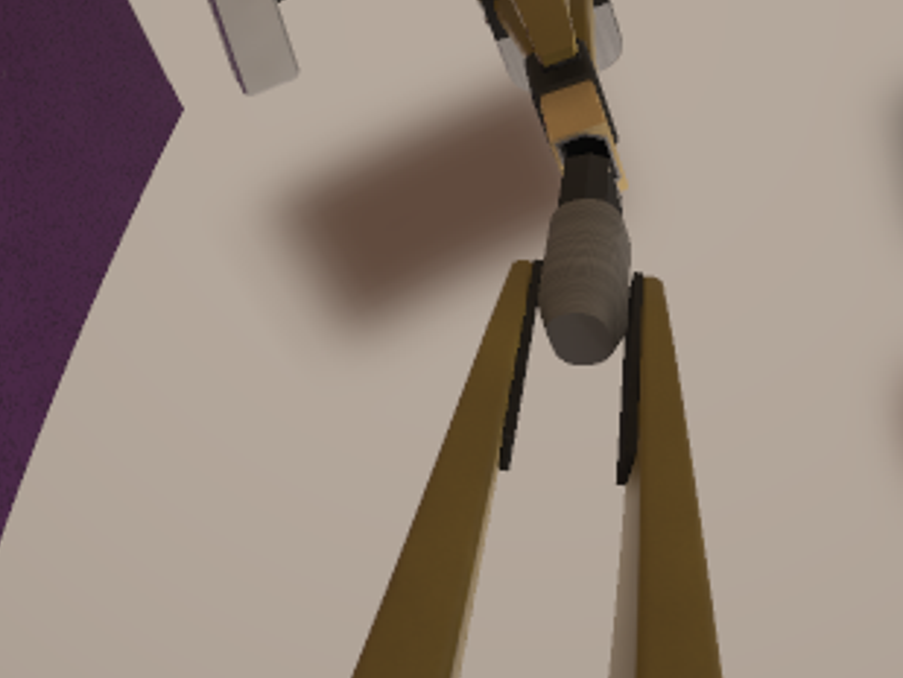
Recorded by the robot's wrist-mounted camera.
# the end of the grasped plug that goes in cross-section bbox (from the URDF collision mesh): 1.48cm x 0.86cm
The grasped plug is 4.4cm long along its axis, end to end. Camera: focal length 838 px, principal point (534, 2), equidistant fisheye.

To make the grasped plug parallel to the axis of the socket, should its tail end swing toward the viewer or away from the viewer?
away

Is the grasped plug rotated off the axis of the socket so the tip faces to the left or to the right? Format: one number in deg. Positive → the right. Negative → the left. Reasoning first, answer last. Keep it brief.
Tip at (595, 182)
30 mm back along its center line: (585, 283)
If it were straight, that would be at (626, 283)
The difference has a component of 38.9 px to the left
At about 5.77 px/mm, that's 38.9 / 5.77 = 6.7 mm
Its tail end leans asin(6.7 / 30) = 13° that way, so its tip points to the right
Answer: 13

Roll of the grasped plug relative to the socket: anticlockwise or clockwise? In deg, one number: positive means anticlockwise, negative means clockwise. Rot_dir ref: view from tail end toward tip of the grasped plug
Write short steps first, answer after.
Across its tip, its midline runs from (575, 186) to (616, 178)
Matched to the socket, that would run from (575, 186) to (616, 178)
So it's rolled about 0°
Answer: 0

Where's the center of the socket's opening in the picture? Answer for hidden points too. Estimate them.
(590, 165)

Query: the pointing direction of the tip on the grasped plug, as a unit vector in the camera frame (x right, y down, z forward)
[0.12, -0.41, 0.91]

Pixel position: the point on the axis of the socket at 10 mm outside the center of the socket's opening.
(599, 194)

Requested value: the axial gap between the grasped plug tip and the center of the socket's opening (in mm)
5.9 mm

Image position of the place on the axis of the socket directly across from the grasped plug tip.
(595, 182)

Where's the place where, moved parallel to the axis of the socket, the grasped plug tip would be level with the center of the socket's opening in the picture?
(590, 165)
